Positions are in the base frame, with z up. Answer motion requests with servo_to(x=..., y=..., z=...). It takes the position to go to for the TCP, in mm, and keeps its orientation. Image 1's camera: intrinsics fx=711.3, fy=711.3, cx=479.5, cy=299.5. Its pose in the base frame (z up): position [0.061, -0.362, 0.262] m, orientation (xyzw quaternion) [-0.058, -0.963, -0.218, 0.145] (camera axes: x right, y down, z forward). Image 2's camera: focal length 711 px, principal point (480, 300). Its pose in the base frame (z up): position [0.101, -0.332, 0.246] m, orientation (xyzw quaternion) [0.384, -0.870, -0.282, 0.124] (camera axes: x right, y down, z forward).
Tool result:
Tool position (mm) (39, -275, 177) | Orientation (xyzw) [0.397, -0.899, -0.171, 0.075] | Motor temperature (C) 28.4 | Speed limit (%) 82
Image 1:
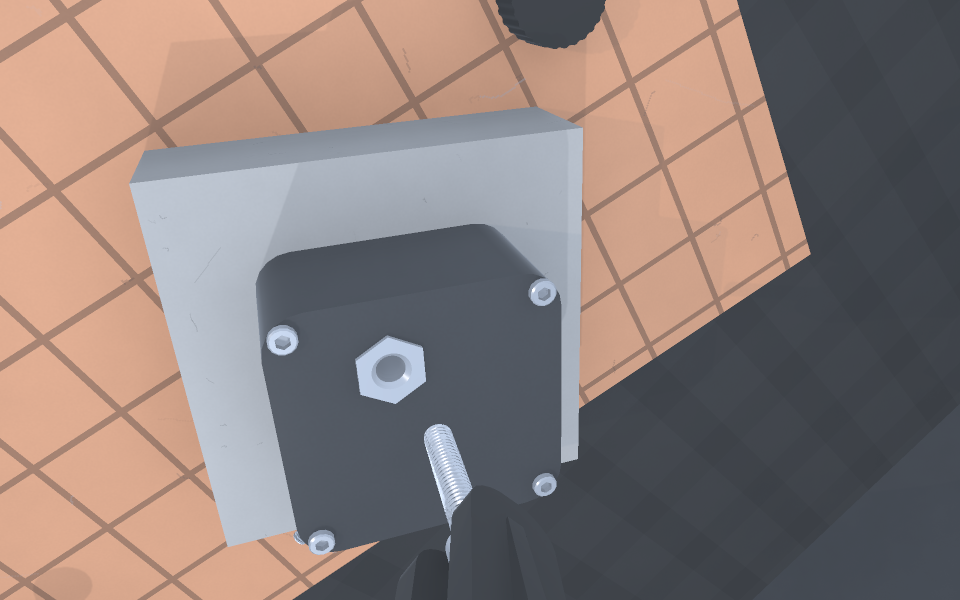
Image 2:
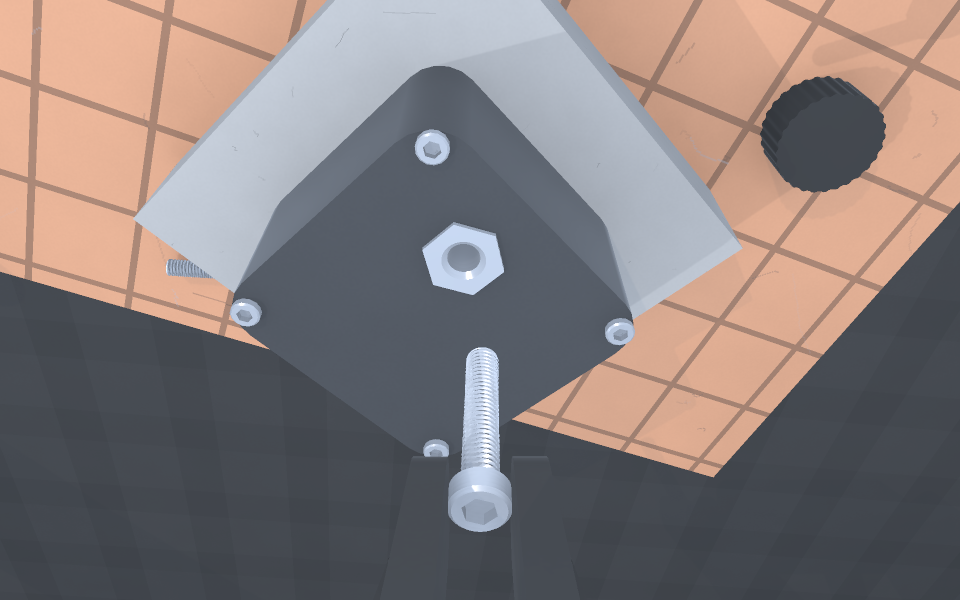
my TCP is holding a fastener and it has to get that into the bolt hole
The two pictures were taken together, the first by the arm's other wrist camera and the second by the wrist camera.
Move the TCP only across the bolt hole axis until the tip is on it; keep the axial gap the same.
servo_to(x=42, y=-273, z=177)
